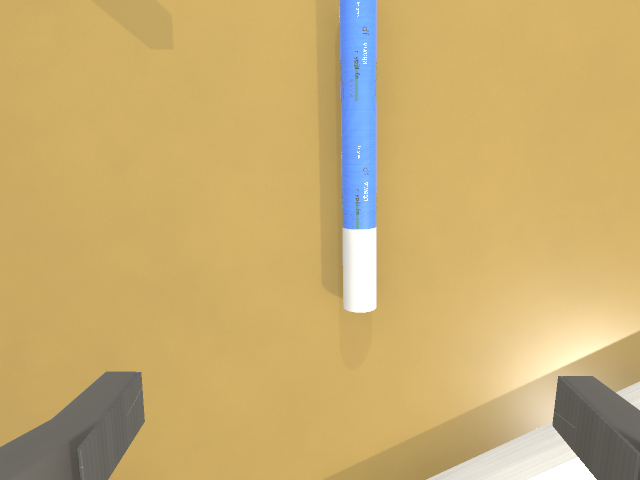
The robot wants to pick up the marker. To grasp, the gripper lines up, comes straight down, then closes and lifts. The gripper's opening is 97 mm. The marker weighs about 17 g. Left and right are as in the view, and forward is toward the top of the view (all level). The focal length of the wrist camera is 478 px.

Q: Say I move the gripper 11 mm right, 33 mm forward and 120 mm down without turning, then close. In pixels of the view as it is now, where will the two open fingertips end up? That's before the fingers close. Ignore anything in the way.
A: (255, 198) and (463, 200)

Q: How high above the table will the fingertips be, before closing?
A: 9 mm

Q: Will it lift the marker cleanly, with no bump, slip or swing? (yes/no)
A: yes

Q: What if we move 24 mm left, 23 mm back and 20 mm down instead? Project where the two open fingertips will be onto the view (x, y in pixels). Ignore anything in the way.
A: (91, 433) and (431, 436)

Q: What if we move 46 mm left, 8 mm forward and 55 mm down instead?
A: (66, 293) and (348, 296)

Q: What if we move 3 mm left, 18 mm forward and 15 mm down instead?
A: (147, 301) and (523, 305)

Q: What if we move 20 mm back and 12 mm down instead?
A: (165, 443) and (525, 446)

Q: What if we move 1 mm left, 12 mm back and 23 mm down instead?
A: (171, 394) and (509, 397)

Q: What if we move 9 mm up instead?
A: (127, 417) and (572, 422)
